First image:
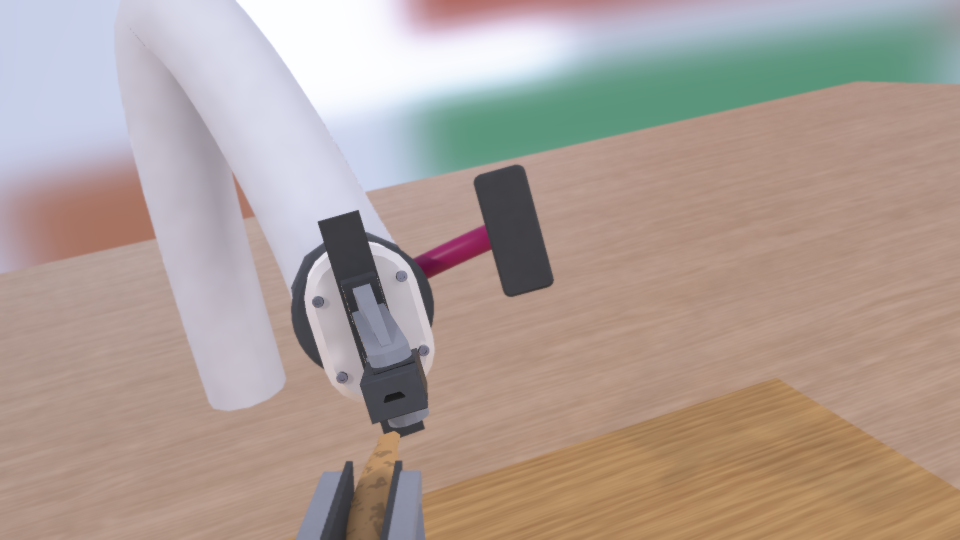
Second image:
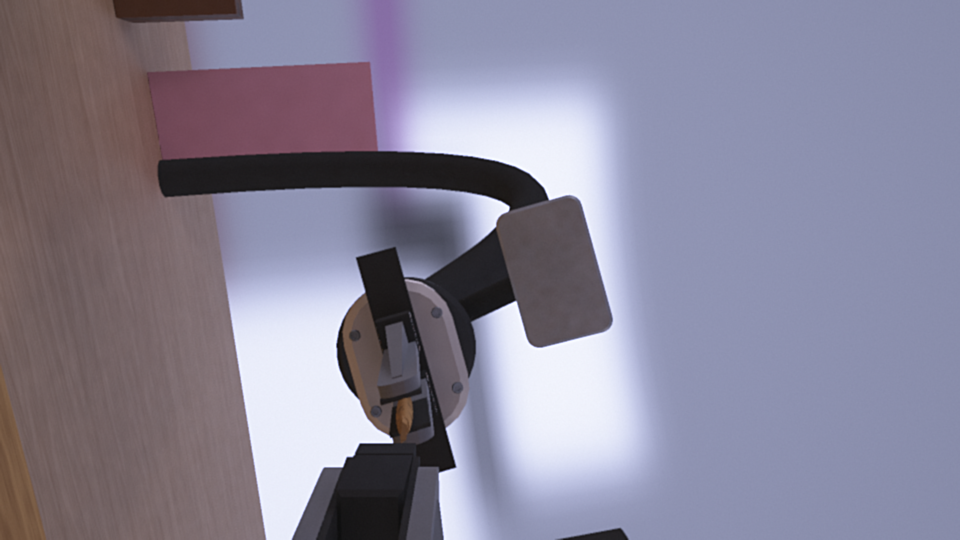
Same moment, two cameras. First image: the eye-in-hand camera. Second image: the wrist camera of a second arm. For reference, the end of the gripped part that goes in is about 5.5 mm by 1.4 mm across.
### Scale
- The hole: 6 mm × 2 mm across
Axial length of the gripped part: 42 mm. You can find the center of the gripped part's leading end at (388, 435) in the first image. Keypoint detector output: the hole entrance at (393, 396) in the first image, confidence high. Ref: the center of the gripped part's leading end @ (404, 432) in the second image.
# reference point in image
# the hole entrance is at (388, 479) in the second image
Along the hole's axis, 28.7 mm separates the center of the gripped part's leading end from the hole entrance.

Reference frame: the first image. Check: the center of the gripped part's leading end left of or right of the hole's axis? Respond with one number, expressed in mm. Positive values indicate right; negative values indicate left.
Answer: 0.0
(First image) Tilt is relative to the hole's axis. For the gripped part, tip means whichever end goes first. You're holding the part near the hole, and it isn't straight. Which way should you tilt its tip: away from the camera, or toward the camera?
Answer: away
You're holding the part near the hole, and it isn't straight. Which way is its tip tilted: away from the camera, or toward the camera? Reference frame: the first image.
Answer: toward
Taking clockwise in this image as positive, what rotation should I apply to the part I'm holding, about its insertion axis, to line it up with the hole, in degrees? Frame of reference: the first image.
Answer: +4°
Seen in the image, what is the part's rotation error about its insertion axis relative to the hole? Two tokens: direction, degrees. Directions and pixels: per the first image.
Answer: anticlockwise 4
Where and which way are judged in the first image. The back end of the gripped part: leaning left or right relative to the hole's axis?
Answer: left
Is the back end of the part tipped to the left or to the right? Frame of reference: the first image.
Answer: left
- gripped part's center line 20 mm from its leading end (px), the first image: (376, 484)
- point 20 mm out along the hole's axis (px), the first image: (390, 422)
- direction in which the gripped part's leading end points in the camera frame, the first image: [-0.02, -0.25, 0.97]
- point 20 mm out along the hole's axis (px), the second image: (399, 444)
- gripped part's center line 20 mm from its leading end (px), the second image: (404, 415)
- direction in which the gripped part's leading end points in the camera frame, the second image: [0.10, 0.01, -0.99]
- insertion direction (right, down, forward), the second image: [0.00, 0.10, -0.99]
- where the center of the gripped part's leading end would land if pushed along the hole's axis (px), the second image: (388, 479)
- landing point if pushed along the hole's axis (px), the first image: (393, 396)
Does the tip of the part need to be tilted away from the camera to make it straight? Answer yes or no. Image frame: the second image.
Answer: yes
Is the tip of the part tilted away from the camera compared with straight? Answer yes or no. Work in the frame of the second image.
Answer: no
